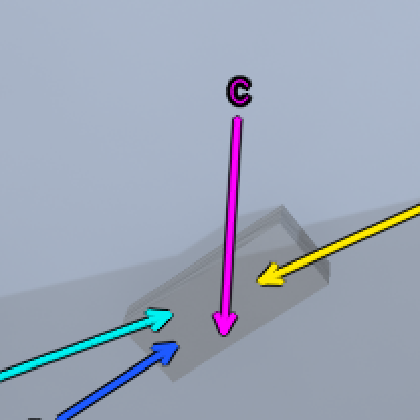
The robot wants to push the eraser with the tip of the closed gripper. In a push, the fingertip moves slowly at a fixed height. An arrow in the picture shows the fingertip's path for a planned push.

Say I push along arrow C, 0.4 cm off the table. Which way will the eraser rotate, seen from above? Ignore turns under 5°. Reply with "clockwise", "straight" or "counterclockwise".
clockwise
